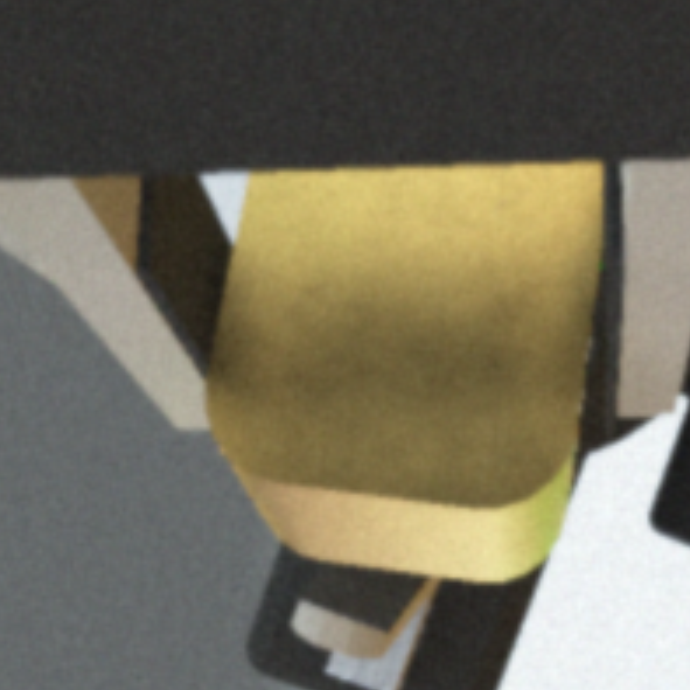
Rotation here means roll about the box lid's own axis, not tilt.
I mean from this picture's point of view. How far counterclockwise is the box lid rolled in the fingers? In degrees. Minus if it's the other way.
-9

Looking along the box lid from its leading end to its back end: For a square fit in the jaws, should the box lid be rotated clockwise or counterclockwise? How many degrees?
clockwise, 9 degrees

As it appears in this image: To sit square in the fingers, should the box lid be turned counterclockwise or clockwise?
counterclockwise

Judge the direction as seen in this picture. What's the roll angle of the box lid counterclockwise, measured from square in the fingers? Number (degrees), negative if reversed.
-9
